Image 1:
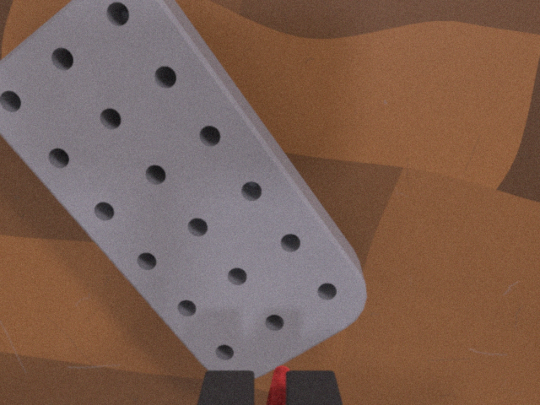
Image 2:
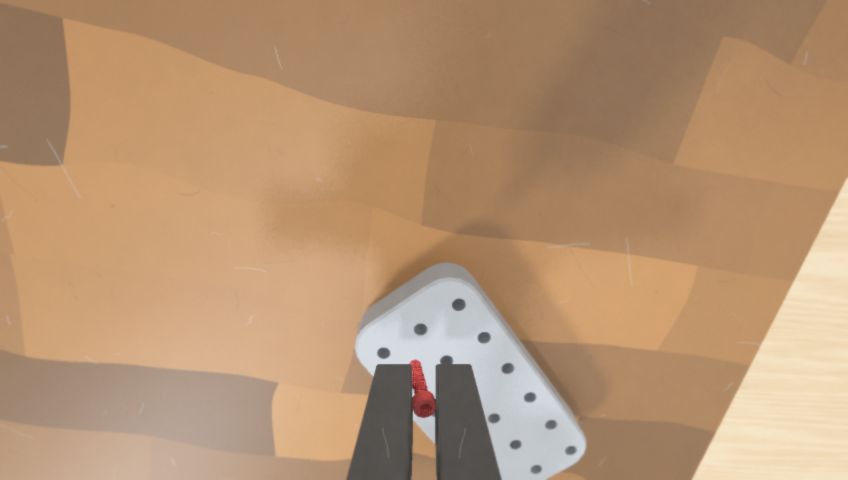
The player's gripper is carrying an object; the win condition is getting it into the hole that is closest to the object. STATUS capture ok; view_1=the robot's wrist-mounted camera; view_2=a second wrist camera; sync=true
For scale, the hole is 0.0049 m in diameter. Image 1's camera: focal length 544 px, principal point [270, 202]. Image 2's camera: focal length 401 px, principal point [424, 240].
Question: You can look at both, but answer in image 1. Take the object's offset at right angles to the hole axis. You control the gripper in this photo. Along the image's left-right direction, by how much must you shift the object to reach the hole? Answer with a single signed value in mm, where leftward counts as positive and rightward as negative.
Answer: +2 mm

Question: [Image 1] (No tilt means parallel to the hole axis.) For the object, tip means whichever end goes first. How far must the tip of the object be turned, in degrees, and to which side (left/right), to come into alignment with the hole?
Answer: 7 degrees, left

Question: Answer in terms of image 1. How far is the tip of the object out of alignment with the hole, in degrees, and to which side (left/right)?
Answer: 7 degrees, right

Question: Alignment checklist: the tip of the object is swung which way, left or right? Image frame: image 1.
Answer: right
